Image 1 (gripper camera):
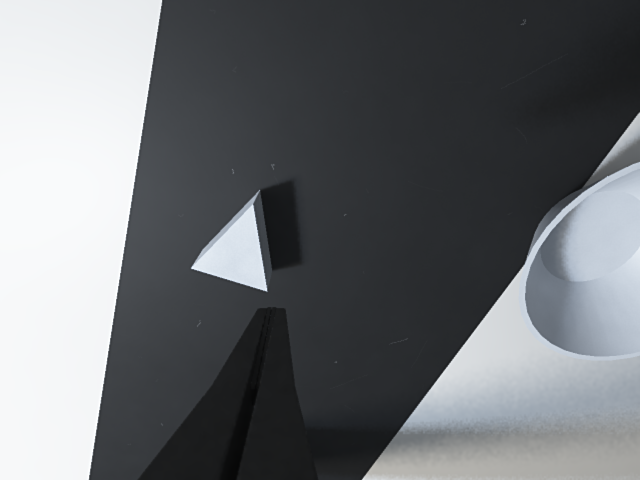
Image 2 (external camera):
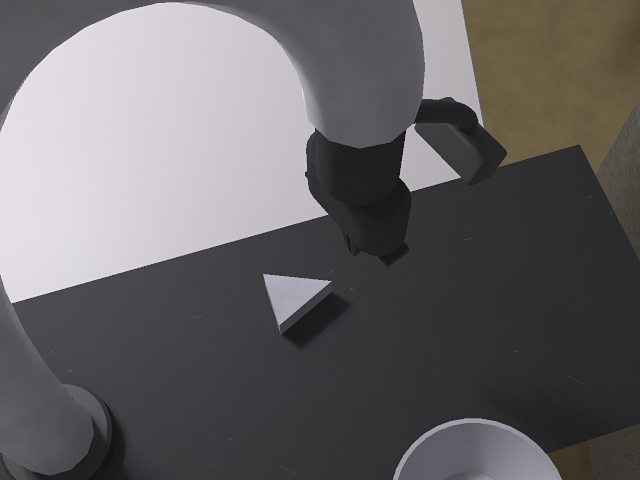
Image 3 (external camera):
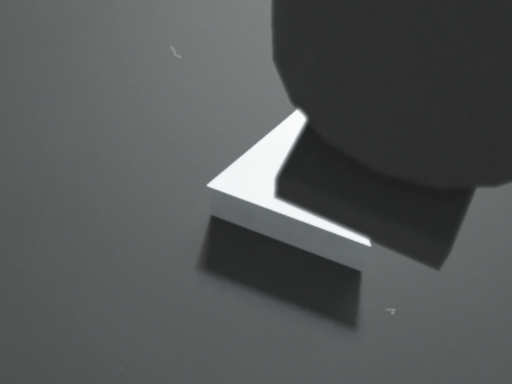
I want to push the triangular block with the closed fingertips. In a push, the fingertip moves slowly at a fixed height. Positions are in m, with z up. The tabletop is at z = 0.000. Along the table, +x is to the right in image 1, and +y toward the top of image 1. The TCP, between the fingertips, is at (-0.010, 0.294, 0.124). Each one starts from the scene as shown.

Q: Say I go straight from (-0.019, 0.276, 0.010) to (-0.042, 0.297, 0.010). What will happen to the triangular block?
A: It slides, and turns counterclockwise by about 20° (seen from above).

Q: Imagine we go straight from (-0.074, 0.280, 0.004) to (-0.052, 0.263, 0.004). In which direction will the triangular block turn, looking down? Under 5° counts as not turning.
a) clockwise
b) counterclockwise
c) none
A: c

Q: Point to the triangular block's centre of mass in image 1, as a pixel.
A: (241, 246)

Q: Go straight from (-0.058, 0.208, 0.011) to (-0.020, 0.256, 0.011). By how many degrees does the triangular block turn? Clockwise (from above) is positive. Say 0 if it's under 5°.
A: -51

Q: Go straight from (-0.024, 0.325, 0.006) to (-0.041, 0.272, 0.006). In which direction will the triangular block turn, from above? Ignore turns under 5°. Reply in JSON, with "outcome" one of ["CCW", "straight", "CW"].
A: {"outcome": "straight"}

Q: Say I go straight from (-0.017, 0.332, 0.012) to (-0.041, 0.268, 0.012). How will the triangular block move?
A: It slides along with almost no turn.
